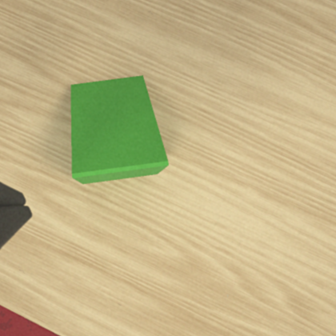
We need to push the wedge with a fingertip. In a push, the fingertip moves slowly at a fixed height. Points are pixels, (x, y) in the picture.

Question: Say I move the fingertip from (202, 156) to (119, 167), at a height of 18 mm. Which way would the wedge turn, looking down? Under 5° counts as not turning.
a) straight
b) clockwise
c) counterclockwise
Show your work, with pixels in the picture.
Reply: In the picture, it goes mostly left.
The center of mass is at (115, 138).
The push's line passes below the center of mass.
Pushing left, below the center of mass, turns it clockwise.
Answer: b
